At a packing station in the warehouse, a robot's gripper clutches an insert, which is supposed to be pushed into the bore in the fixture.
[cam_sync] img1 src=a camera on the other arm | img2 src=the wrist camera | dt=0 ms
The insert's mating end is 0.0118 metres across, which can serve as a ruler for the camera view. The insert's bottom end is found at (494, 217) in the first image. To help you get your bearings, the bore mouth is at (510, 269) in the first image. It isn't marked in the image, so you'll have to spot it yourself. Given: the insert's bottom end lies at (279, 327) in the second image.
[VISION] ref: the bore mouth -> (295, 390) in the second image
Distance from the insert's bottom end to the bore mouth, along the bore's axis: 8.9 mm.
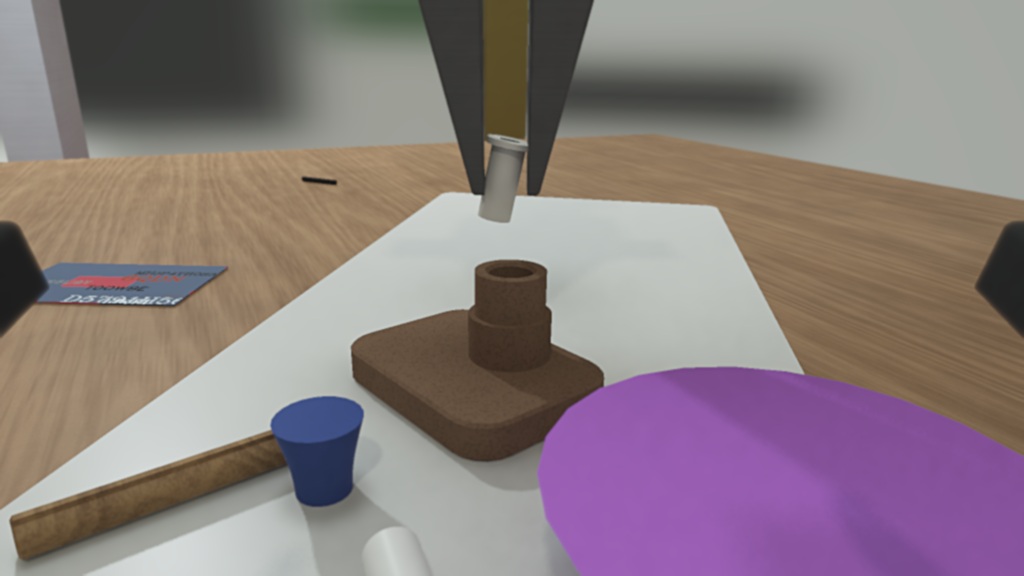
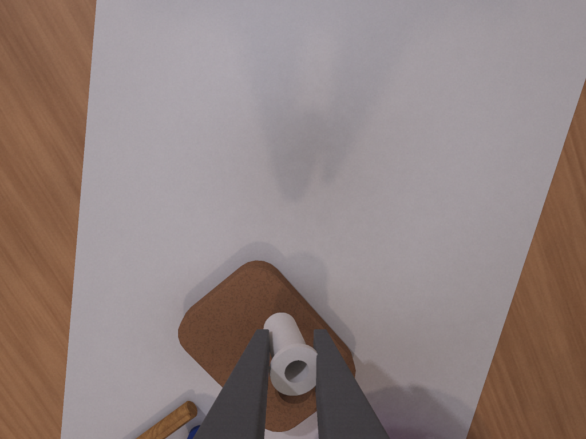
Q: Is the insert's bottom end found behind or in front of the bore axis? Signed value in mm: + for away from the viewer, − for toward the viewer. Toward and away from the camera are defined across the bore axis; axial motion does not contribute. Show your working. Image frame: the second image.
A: The second image: tip at (279, 327), bore at (295, 390)
The first image: tip at (494, 217), bore at (510, 269)
Let g be the gap along the axis, d the offset away from the second image's camera, and s the offset to the right in the second image
s ≈ -5.6 mm
In the second image it looks -20.8 mm out along the axis: 0.58 g + 0.81 d + 0.02 s = -20.8
In the first image it looks 18.3 mm out along the axis: 0.95 g - 0.31 d + 0.01 s = 18.3
Solving: g = 8.9 mm, d = -31.9 mm
Answer: -31.9
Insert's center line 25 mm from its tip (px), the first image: (508, 147)
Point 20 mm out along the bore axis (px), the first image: (511, 207)
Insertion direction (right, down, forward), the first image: [-0.02, 0.94, 0.33]
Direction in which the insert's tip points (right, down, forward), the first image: [-0.21, 0.92, 0.32]
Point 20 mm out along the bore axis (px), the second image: (296, 426)
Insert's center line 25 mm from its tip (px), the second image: (294, 366)
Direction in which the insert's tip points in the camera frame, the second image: [-0.21, -0.21, 0.95]
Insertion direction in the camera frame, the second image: [-0.01, -0.22, 0.97]
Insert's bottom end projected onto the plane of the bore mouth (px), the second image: (280, 316)
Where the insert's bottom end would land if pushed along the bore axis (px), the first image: (493, 242)
